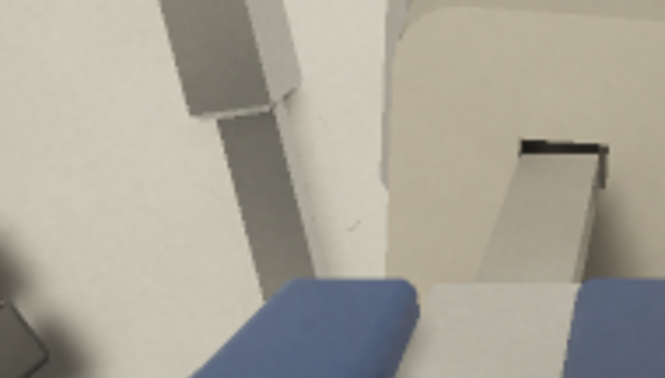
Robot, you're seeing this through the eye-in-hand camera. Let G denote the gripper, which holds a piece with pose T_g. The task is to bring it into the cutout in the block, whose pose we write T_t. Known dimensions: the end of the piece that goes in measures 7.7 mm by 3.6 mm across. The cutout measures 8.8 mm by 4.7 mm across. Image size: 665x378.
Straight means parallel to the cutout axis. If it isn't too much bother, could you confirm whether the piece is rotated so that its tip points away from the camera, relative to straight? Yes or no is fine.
Yes

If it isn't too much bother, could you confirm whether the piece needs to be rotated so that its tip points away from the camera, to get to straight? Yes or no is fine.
No

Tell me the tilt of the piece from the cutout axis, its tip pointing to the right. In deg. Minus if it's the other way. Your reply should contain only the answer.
+3

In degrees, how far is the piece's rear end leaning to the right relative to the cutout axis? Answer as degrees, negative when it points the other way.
-3

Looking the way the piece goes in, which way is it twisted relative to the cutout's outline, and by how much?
Counterclockwise, 5°

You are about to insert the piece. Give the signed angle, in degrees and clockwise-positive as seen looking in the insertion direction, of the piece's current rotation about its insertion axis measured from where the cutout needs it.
-5°

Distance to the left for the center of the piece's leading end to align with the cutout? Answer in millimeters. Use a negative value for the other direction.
-0.2

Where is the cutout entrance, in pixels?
[562, 164]

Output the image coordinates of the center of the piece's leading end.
[559, 172]

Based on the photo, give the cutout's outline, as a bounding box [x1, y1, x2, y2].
[517, 138, 608, 189]

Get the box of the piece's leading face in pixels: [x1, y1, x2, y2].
[520, 154, 599, 189]

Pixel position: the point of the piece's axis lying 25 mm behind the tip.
[541, 239]

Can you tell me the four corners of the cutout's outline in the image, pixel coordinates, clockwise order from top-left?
[519, 138], [608, 144], [605, 189], [517, 183]

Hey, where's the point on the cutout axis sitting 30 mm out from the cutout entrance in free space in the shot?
[556, 272]

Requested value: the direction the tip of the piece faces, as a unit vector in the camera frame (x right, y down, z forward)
[0.01, -0.28, 0.96]

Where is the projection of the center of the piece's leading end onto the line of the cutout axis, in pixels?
[562, 172]

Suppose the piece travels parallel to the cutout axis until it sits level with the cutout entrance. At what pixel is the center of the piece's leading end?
[560, 164]
